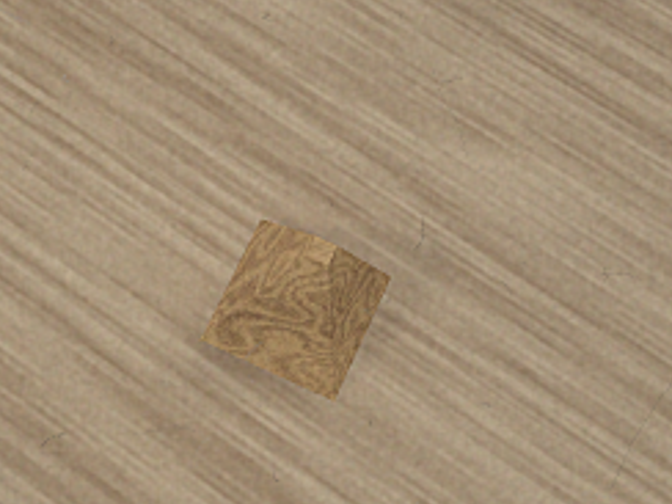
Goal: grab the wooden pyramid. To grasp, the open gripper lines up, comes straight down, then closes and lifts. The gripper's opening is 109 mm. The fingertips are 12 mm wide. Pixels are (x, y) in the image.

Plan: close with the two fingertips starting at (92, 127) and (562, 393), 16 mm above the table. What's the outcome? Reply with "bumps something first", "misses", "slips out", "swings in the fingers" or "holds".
holds
